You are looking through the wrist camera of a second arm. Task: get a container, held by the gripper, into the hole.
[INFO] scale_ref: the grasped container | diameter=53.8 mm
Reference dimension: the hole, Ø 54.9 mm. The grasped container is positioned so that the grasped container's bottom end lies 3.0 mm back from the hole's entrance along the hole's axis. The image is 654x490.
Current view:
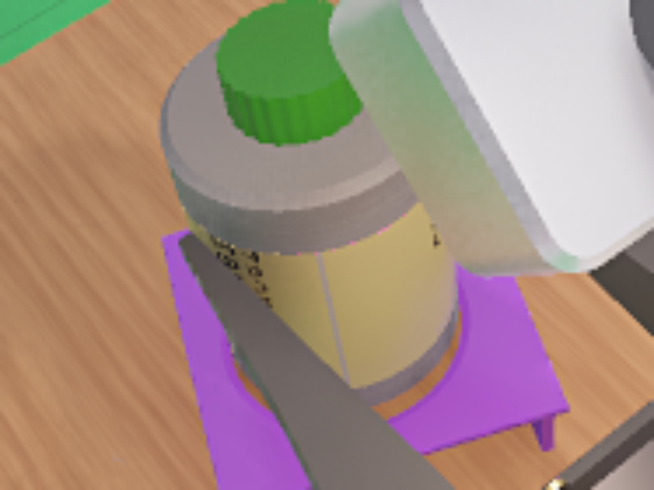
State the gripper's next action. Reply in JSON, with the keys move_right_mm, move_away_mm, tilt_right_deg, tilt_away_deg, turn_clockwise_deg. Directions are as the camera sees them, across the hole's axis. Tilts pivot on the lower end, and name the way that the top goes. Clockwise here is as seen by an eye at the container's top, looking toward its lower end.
{"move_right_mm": -0.2, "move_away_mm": -0.2, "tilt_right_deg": 0, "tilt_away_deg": 0, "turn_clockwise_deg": 0}
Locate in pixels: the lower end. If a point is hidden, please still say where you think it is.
[343, 317]
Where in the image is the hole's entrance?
[344, 325]
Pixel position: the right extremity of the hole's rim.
[458, 300]
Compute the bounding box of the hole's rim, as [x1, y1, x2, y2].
[229, 233, 460, 427]
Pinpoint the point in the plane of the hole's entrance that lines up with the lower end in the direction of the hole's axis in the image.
[344, 324]
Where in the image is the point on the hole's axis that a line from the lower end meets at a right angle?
[342, 318]
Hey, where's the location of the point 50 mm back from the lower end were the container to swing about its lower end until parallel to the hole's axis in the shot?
[313, 173]
